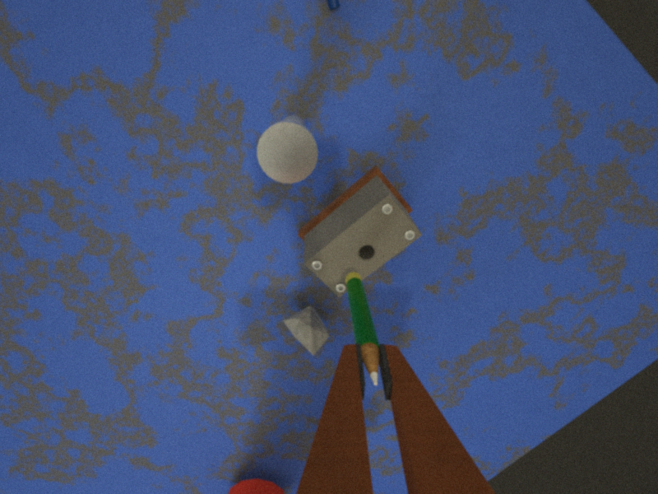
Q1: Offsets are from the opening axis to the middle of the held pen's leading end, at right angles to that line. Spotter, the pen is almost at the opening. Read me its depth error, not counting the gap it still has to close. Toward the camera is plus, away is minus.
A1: -7.3 mm
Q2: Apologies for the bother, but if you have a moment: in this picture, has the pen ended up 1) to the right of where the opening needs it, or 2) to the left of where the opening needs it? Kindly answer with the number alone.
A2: 2
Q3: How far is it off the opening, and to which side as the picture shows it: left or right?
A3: 11.2 mm to the left
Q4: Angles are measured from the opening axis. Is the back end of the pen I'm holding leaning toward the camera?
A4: Yes.
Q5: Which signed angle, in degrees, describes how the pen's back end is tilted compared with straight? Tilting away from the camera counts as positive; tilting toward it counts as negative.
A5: -11°
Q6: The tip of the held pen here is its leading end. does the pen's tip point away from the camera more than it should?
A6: yes
